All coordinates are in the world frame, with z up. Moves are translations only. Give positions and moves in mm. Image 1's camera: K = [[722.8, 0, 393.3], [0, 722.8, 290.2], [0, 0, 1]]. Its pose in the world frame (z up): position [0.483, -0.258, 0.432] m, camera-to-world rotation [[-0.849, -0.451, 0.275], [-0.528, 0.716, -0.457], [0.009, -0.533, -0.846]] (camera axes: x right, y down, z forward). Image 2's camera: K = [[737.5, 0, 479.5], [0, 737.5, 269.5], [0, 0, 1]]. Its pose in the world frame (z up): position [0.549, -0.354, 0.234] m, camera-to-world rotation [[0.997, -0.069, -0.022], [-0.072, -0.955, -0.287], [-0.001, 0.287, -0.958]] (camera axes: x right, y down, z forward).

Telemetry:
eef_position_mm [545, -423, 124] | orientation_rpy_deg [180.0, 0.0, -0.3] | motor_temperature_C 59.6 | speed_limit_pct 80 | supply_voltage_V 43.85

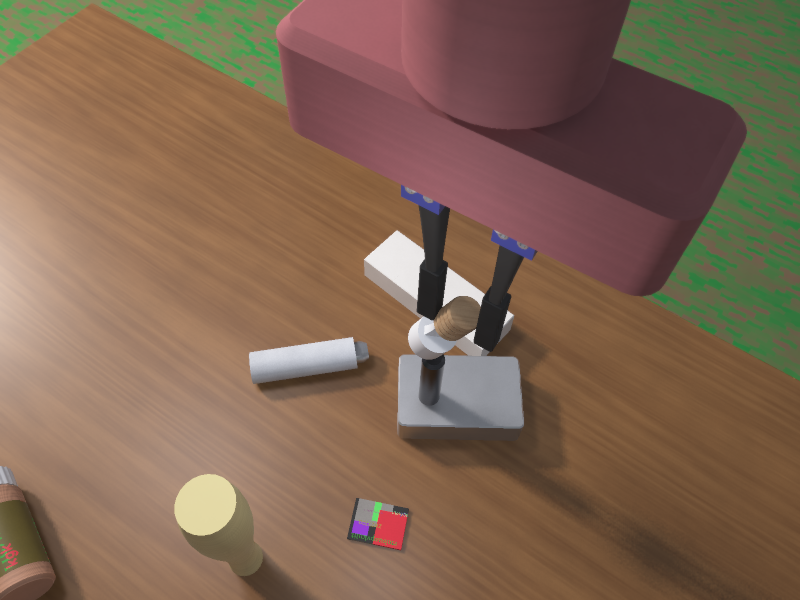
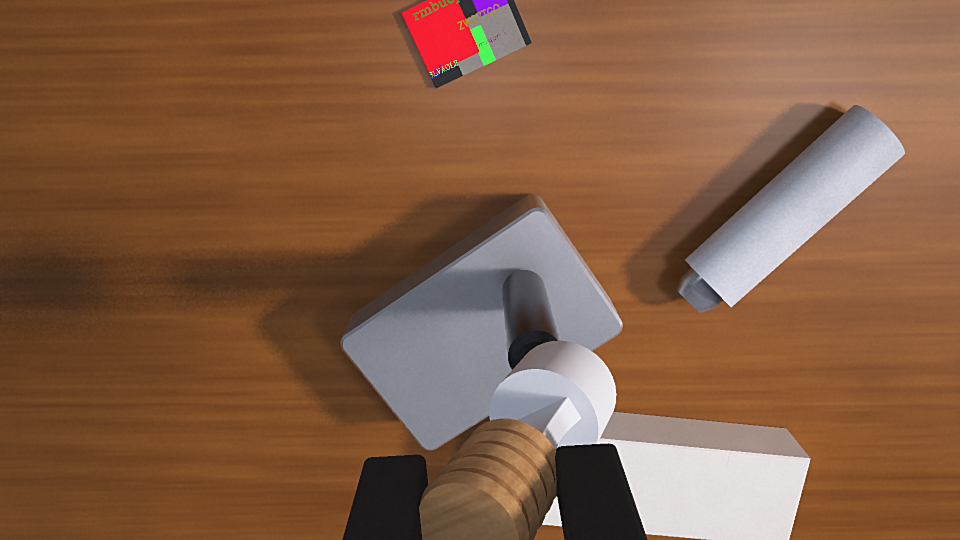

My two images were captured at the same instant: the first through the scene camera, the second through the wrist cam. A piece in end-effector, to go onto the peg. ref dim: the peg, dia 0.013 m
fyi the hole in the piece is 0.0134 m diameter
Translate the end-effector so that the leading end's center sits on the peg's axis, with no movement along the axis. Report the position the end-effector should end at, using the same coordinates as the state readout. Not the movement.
[540, -423, 124]
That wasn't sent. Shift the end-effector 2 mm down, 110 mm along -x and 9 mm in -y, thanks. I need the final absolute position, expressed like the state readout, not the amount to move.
[435, -432, 122]
